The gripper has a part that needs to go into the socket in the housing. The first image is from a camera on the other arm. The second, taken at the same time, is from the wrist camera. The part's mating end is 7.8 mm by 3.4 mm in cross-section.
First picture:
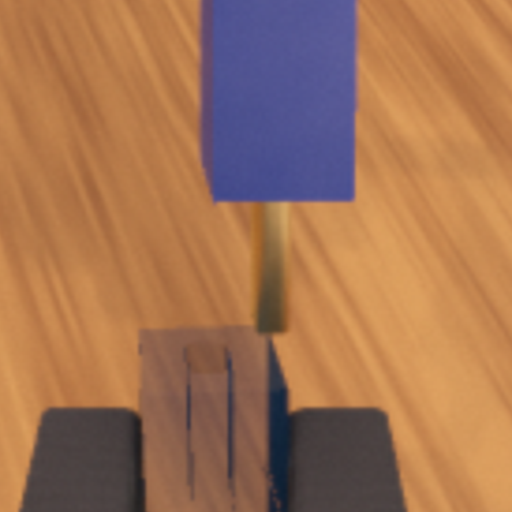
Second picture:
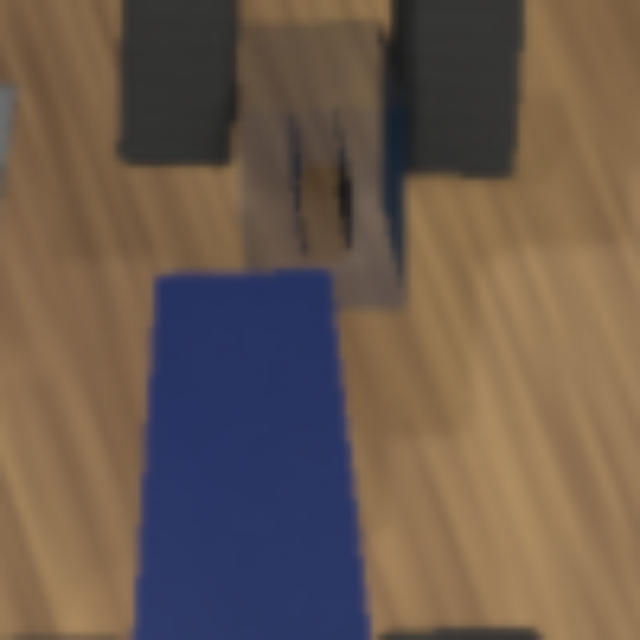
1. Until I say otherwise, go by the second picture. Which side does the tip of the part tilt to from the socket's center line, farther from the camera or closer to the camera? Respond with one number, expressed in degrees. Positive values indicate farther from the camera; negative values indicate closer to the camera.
-1
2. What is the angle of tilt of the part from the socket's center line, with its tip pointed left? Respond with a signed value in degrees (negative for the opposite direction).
-1
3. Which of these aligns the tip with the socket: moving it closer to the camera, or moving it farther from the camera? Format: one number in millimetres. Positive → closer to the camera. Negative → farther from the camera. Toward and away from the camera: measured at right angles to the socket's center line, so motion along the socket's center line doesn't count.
7.8
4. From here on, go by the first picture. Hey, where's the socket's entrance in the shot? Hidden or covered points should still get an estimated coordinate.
[208, 357]
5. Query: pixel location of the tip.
[269, 322]
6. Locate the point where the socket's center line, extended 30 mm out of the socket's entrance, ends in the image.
[202, 27]
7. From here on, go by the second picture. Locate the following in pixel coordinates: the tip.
[244, 314]
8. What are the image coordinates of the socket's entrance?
[325, 213]
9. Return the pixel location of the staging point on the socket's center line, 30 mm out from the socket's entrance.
[354, 388]
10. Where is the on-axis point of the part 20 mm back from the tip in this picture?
[247, 440]
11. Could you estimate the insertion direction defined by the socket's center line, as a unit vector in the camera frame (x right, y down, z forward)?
[-0.03, -0.42, 0.90]
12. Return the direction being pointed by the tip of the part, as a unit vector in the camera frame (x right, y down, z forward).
[-0.02, -0.45, 0.89]
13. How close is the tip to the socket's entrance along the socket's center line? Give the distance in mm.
0.2 mm
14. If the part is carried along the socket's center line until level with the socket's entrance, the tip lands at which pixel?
[244, 313]
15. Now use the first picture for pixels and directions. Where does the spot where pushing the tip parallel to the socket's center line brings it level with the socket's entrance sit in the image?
[269, 324]
